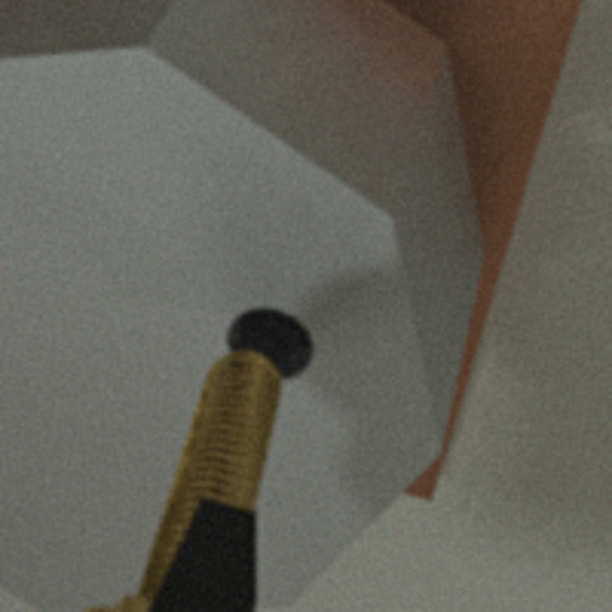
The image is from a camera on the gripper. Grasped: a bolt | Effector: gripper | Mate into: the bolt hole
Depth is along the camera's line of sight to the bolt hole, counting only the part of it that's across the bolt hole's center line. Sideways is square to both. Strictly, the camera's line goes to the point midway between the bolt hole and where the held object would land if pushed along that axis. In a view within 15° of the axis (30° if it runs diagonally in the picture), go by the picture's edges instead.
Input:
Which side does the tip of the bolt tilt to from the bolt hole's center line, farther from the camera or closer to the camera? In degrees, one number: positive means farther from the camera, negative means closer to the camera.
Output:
+11

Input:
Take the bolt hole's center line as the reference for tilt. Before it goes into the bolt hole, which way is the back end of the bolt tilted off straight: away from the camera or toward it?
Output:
The back end is tilted 11° toward the camera.

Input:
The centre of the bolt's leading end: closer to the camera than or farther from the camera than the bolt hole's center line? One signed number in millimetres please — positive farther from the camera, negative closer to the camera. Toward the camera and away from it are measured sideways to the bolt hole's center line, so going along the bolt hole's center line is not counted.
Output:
-0.2

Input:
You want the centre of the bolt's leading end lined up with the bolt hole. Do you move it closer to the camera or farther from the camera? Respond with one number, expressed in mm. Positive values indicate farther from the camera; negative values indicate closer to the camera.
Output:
+0.2
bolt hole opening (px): (269, 344)
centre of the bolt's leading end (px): (243, 383)
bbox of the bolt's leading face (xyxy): [206, 350, 281, 417]
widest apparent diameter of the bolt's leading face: 76 px
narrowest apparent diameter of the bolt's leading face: 67 px
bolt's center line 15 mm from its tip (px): (222, 464)
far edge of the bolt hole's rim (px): (257, 377)
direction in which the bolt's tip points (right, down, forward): [0.00, -0.28, 0.96]
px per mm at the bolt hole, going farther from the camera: 7.5
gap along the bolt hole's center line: 7.4 mm
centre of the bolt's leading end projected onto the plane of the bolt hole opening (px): (261, 339)
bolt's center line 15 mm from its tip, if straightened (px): (204, 484)
